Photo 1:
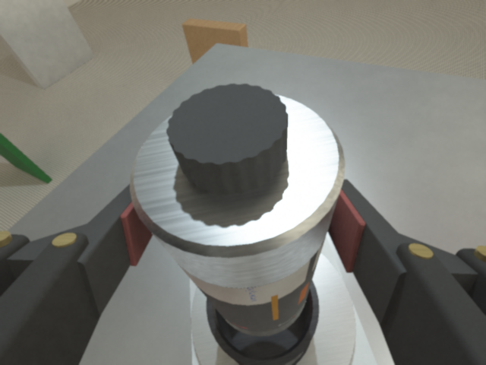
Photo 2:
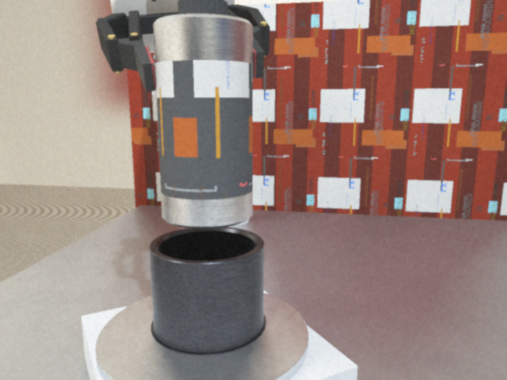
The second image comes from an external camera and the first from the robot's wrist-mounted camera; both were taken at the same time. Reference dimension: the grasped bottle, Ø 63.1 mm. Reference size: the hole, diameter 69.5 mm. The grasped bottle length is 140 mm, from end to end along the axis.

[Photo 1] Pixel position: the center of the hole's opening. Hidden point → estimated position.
x=261, y=299
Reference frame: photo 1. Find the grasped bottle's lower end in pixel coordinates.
x=259, y=283
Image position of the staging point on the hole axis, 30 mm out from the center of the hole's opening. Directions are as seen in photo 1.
x=258, y=287
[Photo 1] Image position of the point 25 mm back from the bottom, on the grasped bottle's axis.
x=257, y=270
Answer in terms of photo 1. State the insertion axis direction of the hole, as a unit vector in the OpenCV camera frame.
[0.11, 0.61, 0.78]
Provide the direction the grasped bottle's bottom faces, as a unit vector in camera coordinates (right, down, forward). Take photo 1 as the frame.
[0.11, 0.61, 0.78]
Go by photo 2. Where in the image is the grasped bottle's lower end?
x=208, y=216
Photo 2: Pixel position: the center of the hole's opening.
x=207, y=242
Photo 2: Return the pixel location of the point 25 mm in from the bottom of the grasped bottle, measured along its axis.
x=207, y=181
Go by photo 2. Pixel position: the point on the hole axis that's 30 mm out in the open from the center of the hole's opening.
x=206, y=202
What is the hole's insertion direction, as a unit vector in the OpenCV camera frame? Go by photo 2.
[0.00, 0.98, 0.20]
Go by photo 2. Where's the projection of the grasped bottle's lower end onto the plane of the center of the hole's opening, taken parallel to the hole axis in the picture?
x=208, y=244
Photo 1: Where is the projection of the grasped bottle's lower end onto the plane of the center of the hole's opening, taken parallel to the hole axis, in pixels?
x=261, y=291
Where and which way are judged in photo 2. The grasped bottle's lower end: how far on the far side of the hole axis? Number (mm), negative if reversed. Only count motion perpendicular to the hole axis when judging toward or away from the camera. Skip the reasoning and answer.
-5.4
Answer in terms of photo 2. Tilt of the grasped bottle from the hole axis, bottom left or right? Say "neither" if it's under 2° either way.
neither
